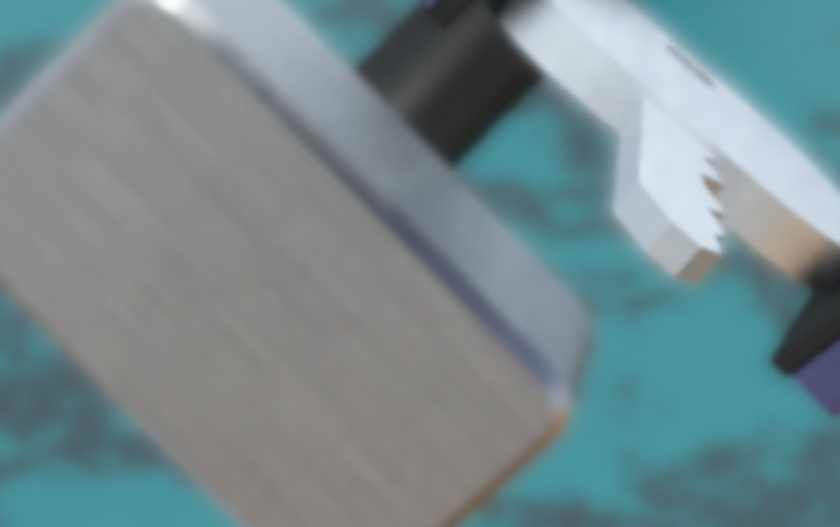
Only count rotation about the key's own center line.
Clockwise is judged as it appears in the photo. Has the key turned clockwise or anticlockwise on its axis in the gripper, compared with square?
Anticlockwise
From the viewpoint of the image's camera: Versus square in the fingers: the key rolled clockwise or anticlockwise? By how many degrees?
5.2° anticlockwise
